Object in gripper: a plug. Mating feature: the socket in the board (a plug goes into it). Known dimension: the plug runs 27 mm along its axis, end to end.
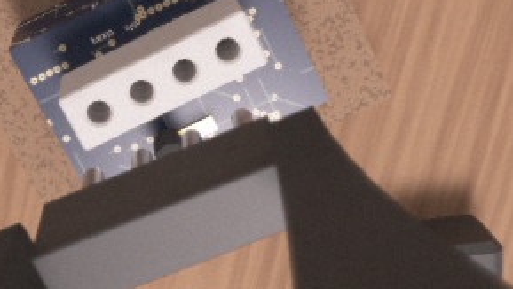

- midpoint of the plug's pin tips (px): [167, 148]
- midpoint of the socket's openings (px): [163, 81]
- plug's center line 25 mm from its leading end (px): [167, 234]
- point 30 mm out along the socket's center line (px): [177, 149]
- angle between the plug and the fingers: 0 degrees
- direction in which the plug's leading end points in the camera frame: [0.00, -0.31, 0.95]
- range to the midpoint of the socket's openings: 15.5 cm
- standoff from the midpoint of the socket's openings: 18.3 mm
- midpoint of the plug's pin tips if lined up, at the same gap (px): [170, 119]
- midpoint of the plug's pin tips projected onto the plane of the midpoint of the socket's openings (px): [159, 107]
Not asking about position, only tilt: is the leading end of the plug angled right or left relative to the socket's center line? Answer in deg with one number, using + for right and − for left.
4
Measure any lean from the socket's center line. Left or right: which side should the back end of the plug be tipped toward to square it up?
Right
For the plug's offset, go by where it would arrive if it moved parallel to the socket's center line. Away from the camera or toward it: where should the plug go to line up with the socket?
Toward it
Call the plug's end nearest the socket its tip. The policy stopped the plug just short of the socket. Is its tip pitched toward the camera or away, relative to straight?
Its tip is pitched toward the camera.
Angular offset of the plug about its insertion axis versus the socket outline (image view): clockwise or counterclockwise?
clockwise
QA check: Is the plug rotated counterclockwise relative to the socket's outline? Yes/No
No
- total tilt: 5 degrees
